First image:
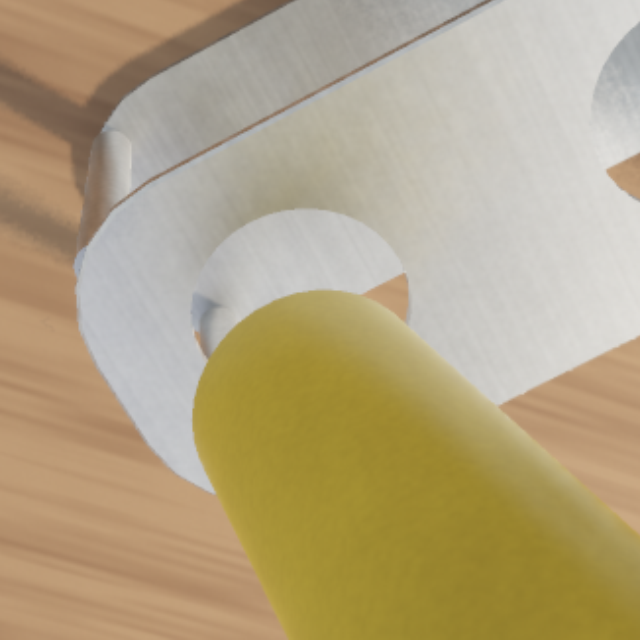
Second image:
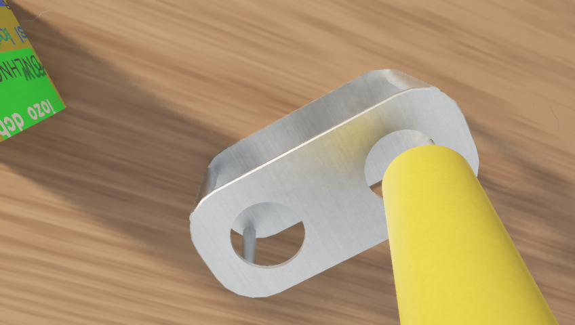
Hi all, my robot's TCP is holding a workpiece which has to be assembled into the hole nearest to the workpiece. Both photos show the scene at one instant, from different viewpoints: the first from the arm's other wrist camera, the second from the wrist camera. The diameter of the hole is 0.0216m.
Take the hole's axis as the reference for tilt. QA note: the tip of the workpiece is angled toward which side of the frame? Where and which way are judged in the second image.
Right

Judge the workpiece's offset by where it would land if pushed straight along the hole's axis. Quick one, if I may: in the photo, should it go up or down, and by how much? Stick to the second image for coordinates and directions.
Down, 1.5 mm

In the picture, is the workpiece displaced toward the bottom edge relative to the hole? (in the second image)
No

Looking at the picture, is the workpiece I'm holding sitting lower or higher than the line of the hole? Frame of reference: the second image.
higher

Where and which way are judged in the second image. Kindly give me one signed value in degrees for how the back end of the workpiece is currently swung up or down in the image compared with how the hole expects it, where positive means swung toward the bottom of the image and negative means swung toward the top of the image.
+6.3°

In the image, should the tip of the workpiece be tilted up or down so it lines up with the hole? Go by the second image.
down

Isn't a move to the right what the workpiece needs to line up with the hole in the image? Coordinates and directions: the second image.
No

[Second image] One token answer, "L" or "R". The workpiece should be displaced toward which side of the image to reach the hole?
L
